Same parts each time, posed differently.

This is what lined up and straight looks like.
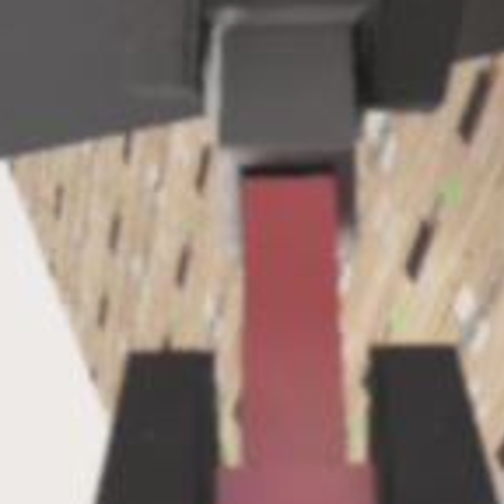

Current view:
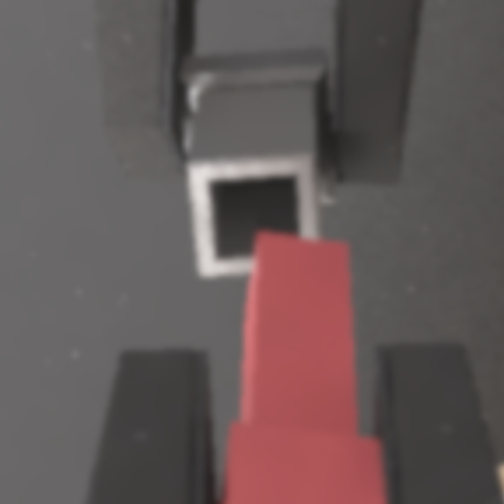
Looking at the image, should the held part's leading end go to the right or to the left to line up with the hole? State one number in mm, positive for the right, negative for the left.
-4

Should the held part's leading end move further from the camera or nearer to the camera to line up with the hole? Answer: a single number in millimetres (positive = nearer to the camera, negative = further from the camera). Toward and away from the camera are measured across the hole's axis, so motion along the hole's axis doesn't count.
0

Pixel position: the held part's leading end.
(296, 277)

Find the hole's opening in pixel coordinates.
(256, 218)

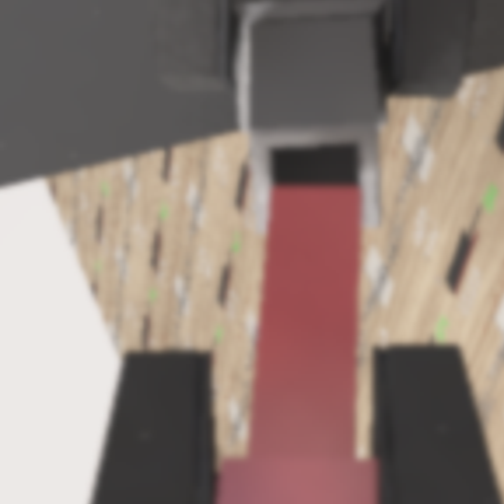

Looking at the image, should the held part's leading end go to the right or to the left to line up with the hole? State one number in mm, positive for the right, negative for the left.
0

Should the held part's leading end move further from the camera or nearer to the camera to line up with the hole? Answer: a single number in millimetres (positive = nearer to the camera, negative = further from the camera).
-4

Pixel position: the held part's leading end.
(316, 223)

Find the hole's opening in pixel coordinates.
(316, 182)

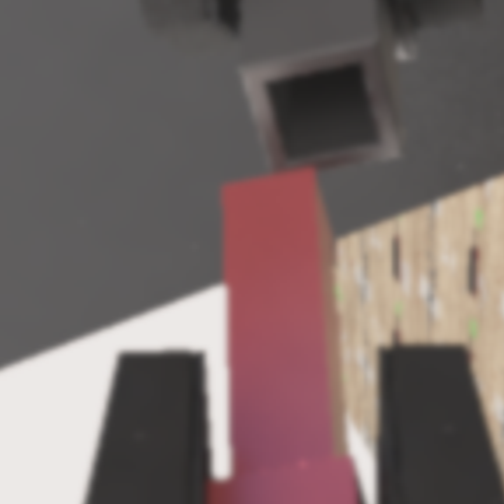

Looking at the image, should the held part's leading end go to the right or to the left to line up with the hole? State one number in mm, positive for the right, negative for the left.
+4

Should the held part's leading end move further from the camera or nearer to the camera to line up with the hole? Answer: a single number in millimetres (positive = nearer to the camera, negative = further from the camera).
+7

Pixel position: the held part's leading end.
(278, 210)

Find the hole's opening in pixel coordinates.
(323, 114)

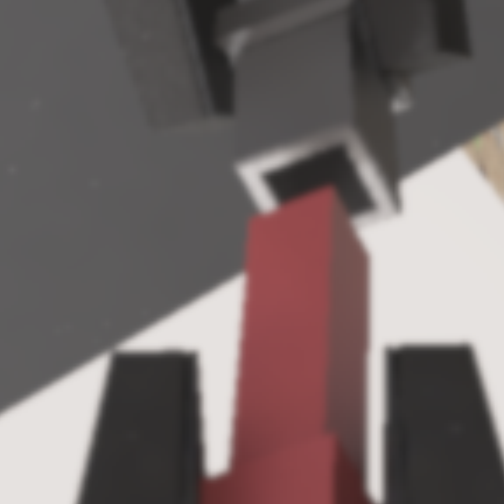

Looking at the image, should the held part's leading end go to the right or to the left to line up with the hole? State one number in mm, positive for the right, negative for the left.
+1

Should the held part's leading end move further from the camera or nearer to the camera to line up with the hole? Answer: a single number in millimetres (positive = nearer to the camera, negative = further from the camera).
-3

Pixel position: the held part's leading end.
(310, 235)

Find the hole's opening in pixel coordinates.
(319, 192)

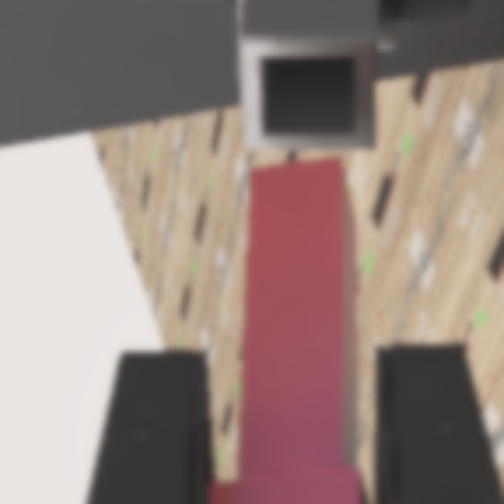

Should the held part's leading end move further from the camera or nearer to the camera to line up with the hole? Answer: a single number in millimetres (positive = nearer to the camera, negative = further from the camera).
+4

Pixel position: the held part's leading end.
(303, 194)

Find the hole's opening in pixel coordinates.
(308, 97)

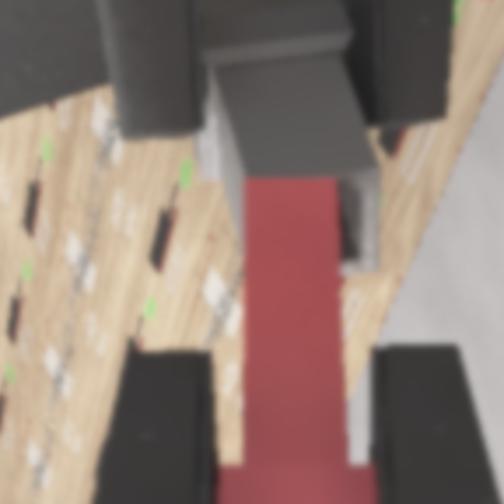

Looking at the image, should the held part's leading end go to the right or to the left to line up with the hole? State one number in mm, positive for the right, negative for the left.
+2

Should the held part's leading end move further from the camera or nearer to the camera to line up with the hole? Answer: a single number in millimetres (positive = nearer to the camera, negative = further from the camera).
-5

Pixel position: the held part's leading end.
(288, 213)

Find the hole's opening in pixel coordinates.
(316, 232)
